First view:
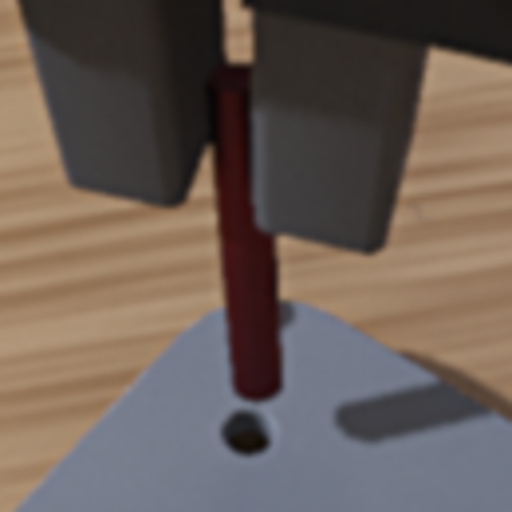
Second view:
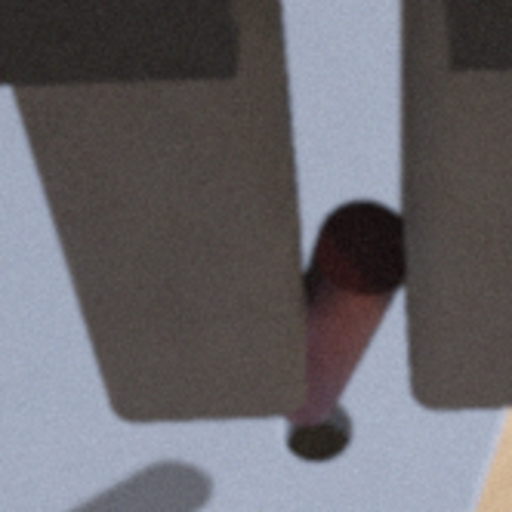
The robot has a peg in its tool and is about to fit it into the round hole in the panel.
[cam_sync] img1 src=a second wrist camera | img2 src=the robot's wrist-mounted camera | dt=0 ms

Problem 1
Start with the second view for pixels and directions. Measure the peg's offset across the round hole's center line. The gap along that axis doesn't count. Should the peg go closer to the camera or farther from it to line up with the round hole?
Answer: Farther

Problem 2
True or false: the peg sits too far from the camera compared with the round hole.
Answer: False

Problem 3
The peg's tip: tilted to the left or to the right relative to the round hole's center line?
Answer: left

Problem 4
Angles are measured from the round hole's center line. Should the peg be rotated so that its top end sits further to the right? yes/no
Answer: no

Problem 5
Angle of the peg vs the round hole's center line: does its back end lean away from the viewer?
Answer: no

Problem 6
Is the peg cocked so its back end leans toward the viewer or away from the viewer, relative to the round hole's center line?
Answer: toward

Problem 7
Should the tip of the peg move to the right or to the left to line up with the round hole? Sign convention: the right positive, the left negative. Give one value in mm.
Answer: 0.6
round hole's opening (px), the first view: (249, 431)
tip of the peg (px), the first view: (257, 384)
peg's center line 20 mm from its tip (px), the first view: (246, 221)
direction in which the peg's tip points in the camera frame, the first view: [0.03, 0.75, 0.66]
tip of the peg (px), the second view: (304, 391)
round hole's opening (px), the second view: (316, 430)
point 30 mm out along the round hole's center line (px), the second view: (296, 236)
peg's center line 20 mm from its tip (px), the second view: (334, 320)
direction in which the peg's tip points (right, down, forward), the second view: [-0.16, 0.12, 0.98]
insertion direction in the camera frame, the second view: [-0.02, 0.32, 0.95]
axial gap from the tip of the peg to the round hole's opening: 9.0 mm
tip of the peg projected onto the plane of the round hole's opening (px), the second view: (309, 438)
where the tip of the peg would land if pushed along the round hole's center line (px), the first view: (255, 427)

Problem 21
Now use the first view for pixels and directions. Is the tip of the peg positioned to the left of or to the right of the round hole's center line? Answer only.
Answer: right

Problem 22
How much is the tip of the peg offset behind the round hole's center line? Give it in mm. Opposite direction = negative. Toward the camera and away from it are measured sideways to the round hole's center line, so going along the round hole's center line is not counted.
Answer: 0.6

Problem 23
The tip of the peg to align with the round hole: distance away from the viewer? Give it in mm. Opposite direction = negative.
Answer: -0.6
